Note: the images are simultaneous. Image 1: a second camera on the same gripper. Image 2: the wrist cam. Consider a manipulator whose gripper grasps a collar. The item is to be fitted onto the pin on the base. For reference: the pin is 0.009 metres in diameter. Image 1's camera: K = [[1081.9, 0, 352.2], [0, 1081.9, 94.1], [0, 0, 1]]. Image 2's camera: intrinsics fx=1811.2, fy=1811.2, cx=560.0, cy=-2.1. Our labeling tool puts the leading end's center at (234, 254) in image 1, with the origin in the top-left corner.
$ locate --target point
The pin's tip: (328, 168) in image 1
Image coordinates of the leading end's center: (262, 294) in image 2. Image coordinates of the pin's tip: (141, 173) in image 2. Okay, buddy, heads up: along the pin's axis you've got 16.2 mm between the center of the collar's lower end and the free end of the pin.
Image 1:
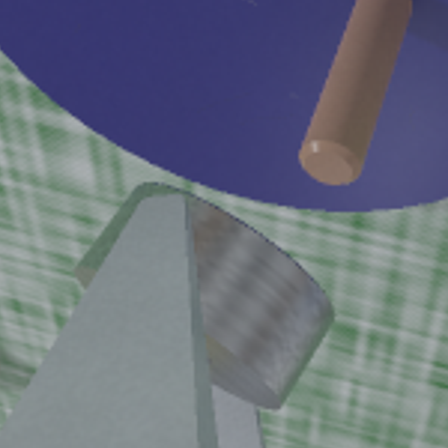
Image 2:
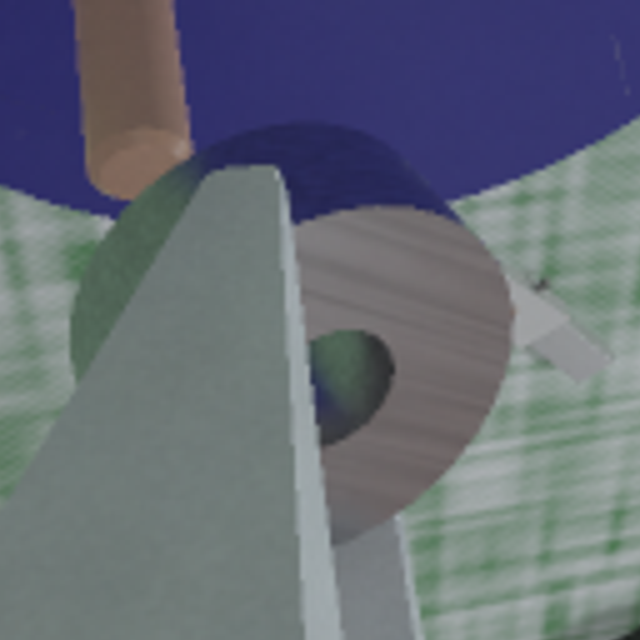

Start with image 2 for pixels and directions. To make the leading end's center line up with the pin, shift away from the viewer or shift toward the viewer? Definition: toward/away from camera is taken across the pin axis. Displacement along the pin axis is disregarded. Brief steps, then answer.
Image 2: leading end at (262, 294), pin at (141, 173)
Image 1: leading end at (234, 254), pin at (328, 168)
Let g be the gap along the axis, d the offset away from image 2's camera, and s the offset to the right in image 2
s ≈ 8.3 mm
In image 2 it looks 10.7 mm out along the axis: 0.74 g + 0.67 d - 0.02 s = 10.7
In image 1 it looks 14.6 mm out along the axis: 0.78 g - 0.61 d + 0.11 s = 14.6
Solving: g = 16.2 mm, d = -1.7 mm
So: away
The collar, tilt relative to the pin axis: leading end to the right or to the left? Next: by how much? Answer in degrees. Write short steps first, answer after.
Leading end at (262, 294)
10 mm back along its center line: (313, 365)
If it were straight, that would be at (278, 398)
The difference has a component of 37.7 px to the right
At about 13.46 px/mm, that's 37.7 / 13.46 = 2.8 mm
Its back end leans asin(2.8 / 10) = 16° that way, so its leading end points to the left
So: left, 16°
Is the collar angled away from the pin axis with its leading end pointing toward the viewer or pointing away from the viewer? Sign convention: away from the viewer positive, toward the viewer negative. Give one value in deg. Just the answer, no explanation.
14
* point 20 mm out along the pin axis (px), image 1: (287, 286)
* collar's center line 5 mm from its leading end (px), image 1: (212, 286)
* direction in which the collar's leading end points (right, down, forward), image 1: [0.51, -0.75, 0.42]
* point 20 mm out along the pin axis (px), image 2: (162, 364)
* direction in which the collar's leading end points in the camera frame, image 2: [-0.51, -0.41, 0.75]
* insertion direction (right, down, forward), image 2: [-0.24, -0.67, 0.70]
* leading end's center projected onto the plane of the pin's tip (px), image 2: (238, 145)
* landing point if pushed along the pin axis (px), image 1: (270, 163)
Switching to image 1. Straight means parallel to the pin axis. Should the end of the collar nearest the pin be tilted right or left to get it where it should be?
left
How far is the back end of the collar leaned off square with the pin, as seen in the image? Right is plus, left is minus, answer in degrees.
-13°
